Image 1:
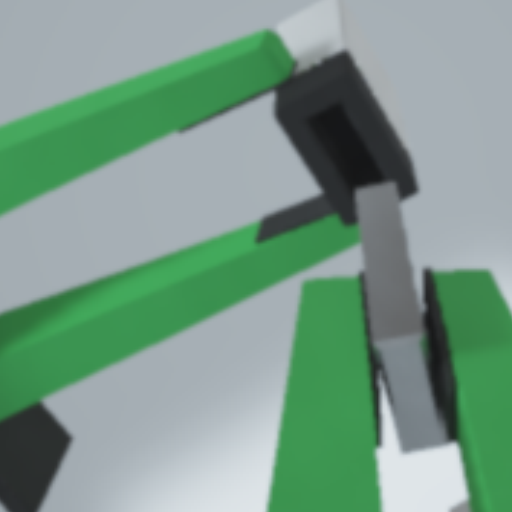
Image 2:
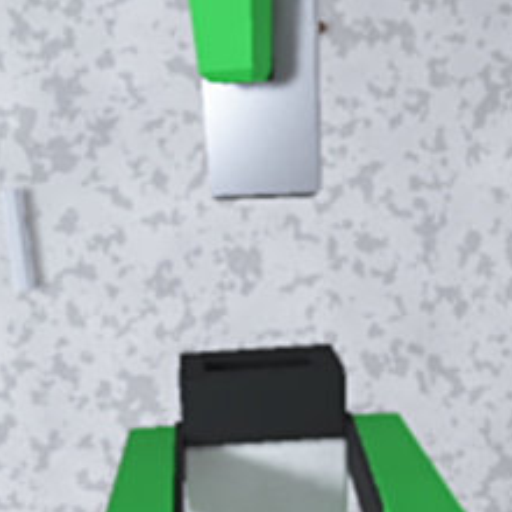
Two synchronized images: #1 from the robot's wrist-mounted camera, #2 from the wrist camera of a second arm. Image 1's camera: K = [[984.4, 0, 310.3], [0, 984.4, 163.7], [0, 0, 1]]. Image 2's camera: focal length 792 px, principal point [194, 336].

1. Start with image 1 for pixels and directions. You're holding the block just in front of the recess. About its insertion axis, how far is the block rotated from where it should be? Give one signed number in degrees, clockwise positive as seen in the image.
+16°
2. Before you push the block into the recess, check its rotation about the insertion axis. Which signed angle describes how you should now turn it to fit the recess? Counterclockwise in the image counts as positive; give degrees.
+16°
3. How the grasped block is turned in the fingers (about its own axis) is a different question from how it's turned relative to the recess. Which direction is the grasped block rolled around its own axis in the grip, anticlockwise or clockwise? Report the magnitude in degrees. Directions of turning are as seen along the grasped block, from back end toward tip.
Anticlockwise, 10°
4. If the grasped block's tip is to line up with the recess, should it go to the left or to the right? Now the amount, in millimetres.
Left, 4.1 mm
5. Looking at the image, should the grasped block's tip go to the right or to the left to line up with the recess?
Left
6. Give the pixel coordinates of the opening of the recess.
[347, 153]
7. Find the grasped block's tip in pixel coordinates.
[386, 232]
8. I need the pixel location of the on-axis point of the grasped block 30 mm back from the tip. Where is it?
[408, 370]
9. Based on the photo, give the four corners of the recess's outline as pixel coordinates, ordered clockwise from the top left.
[305, 121], [339, 103], [388, 184], [355, 200]
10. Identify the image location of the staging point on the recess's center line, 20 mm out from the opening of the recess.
[354, 214]
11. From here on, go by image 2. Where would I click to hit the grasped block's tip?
[266, 196]
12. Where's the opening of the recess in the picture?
[258, 361]
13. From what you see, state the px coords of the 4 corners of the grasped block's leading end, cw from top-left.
[216, 200], [222, 196], [317, 193], [313, 196]
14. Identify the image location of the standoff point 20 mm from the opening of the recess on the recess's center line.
[252, 229]
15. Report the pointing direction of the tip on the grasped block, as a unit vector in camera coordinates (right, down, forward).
[0.06, 0.96, 0.27]
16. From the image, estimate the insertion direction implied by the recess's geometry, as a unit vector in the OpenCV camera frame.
[0.06, 0.96, 0.27]
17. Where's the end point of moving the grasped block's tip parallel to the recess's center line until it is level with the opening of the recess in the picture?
[272, 353]
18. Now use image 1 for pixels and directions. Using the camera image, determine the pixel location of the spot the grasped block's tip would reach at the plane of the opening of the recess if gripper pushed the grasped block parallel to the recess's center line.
[373, 155]
